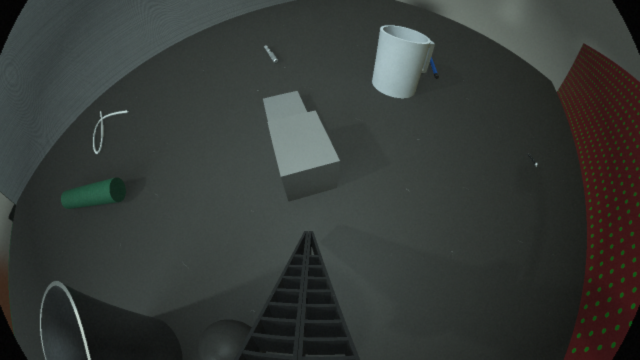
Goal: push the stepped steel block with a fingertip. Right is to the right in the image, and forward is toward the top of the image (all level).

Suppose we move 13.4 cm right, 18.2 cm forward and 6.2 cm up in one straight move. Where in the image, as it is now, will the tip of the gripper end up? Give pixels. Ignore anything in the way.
(426, 57)

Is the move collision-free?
Yes
